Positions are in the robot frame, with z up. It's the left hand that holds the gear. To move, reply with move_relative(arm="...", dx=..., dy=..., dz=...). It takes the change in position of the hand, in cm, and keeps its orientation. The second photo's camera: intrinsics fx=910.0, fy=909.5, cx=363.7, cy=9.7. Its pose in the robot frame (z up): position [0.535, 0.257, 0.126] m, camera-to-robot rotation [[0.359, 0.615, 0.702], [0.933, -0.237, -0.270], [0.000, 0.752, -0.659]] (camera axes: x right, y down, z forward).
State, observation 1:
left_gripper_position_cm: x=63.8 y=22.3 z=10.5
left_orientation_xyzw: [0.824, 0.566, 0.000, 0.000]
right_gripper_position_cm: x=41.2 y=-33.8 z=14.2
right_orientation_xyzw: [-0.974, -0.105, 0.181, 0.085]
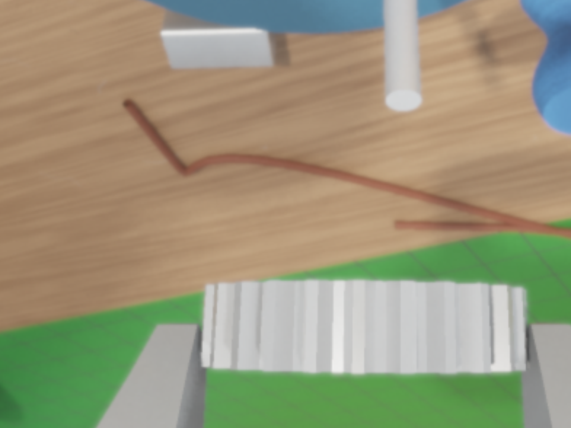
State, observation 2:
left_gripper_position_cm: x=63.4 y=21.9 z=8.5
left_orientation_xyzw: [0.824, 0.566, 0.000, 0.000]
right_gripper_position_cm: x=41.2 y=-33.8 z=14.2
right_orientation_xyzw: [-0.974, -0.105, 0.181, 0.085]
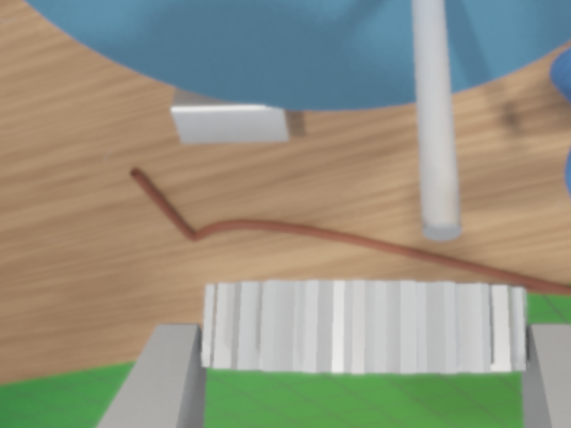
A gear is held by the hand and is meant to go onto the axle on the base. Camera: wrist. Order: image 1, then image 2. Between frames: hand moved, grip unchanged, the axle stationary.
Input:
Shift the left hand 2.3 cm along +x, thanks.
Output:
move_relative(arm="left", dx=2.3, dy=0.0, dz=0.0)
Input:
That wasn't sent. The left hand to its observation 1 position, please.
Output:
move_relative(arm="left", dx=0.4, dy=0.4, dz=2.0)
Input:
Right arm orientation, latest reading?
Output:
[-0.974, -0.105, 0.181, 0.085]
